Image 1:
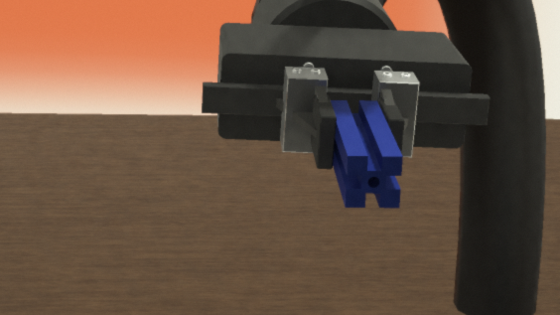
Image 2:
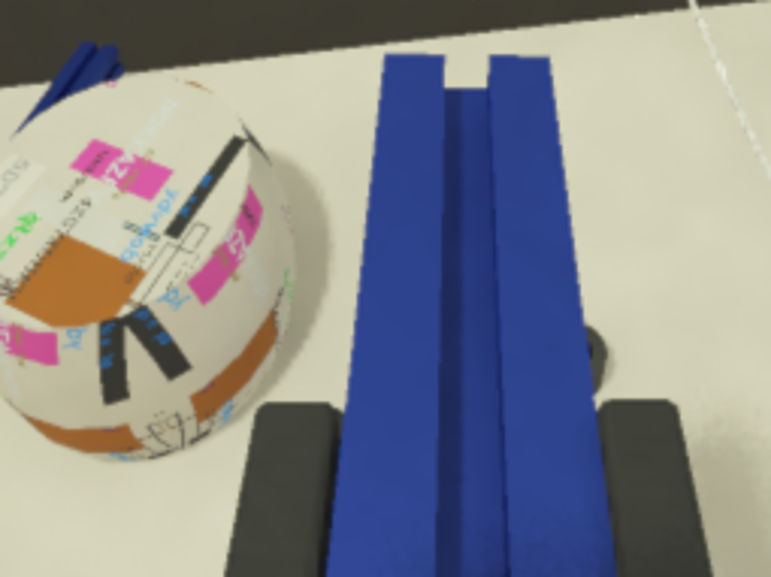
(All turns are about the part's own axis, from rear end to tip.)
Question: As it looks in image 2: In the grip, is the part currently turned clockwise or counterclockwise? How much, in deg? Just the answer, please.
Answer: clockwise, 2°
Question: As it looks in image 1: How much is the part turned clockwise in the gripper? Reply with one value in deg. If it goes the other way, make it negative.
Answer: -2
